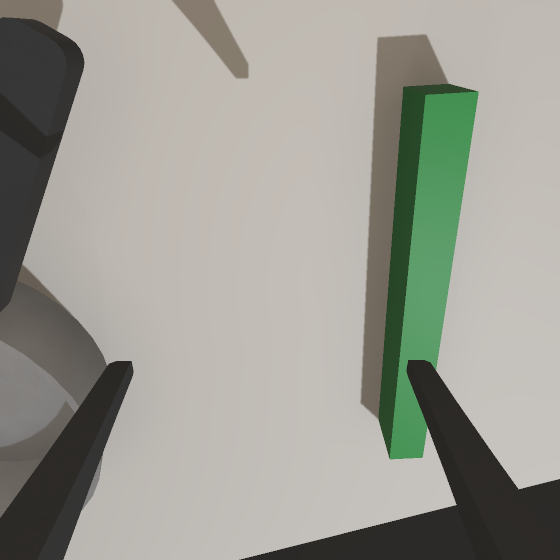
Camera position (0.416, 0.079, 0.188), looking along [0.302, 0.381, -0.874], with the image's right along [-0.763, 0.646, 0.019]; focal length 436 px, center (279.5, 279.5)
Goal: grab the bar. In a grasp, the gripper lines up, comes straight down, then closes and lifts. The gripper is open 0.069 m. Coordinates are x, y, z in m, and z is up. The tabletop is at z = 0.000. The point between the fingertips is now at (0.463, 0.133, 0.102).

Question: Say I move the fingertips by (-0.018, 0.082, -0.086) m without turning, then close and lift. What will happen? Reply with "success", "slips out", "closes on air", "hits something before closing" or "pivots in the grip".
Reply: success

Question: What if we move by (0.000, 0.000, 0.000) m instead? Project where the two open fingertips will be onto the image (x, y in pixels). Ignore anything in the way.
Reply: (133, 365) and (407, 364)

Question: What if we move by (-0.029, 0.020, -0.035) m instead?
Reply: (273, 285) and (488, 284)
